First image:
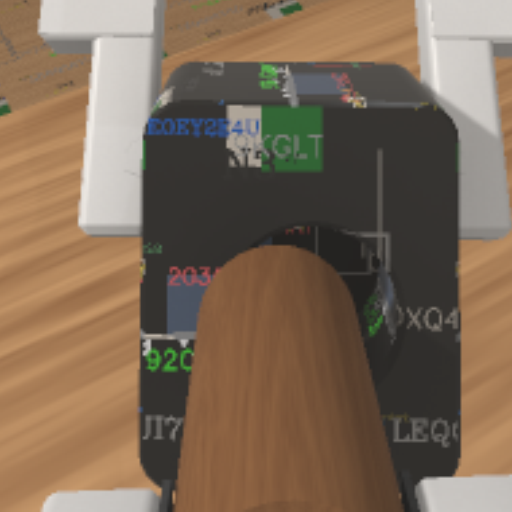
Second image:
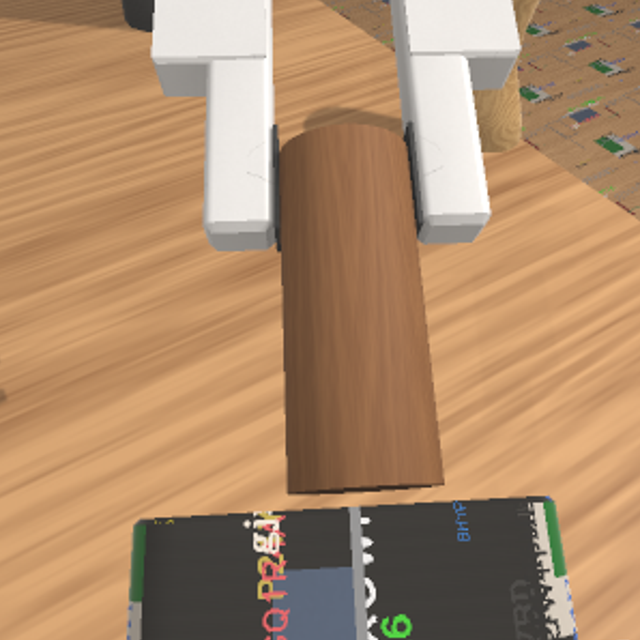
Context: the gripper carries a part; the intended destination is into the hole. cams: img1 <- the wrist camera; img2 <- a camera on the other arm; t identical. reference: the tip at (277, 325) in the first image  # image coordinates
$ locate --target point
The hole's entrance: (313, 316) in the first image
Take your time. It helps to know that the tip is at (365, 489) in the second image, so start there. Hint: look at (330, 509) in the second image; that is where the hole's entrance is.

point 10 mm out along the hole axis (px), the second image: (327, 443)
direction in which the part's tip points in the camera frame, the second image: [0.05, 0.90, -0.43]
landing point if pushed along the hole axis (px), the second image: (366, 507)
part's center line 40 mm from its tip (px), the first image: (286, 487)
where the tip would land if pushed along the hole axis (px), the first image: (276, 318)
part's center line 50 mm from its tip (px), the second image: (346, 210)
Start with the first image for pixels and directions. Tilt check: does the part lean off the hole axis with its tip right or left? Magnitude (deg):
left, 0.1°
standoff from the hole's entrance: 2.6 mm
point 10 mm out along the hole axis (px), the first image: (317, 346)
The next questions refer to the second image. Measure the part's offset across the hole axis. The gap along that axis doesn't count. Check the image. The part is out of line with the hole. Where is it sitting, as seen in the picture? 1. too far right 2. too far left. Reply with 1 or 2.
1
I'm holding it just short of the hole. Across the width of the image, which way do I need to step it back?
To the left.
